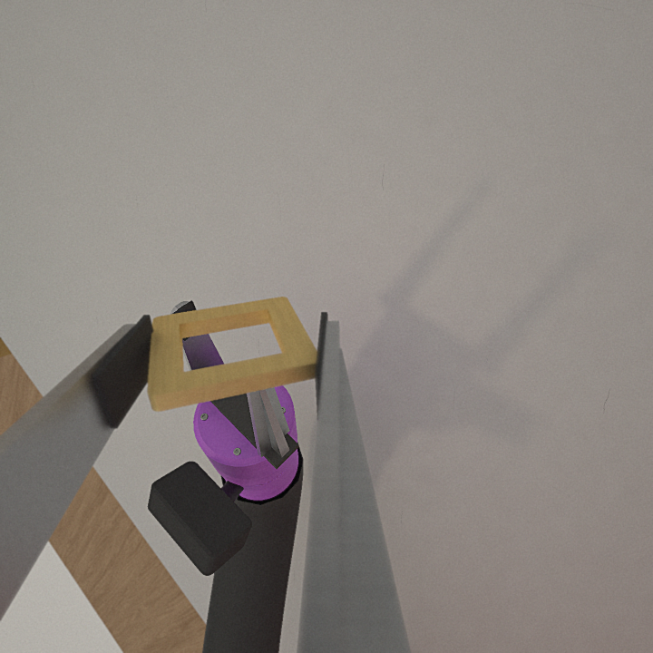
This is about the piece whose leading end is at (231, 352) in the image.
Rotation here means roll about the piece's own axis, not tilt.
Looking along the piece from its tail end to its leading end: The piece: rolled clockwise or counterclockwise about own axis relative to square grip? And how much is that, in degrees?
counterclockwise, 19 degrees
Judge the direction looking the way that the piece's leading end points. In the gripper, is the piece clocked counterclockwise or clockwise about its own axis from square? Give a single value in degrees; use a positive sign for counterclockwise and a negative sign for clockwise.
19
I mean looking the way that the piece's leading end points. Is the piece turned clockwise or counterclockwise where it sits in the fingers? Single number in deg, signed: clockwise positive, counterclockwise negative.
-19
